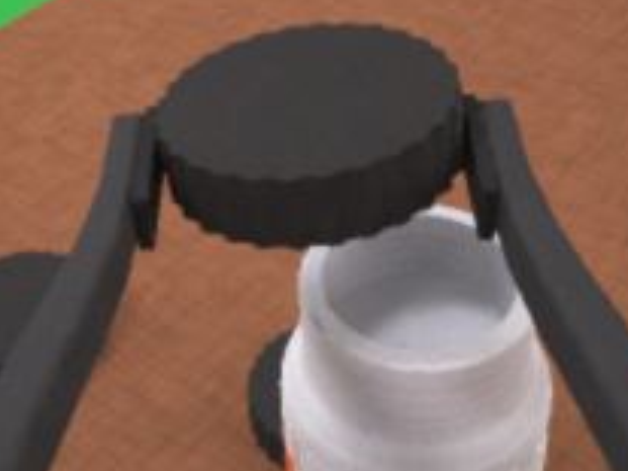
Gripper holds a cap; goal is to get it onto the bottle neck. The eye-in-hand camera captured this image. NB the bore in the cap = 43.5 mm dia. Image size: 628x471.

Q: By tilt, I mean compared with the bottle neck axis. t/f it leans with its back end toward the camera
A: false
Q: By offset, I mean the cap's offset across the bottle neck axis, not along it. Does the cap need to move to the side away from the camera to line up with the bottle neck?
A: Yes
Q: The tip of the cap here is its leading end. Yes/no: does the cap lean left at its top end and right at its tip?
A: yes
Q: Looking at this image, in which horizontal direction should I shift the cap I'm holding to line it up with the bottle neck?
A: To the right.
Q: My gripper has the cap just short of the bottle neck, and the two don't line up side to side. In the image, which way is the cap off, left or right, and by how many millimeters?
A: Left, 17.0 mm
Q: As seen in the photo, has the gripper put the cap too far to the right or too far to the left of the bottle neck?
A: It has put it too far to the left.
